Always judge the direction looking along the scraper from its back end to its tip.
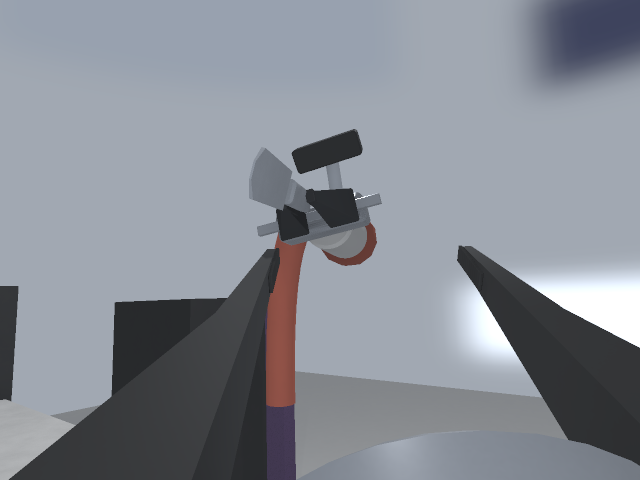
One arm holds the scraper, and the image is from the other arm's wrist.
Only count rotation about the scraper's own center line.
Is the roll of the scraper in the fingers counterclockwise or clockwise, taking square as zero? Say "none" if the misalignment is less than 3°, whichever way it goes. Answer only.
Counterclockwise
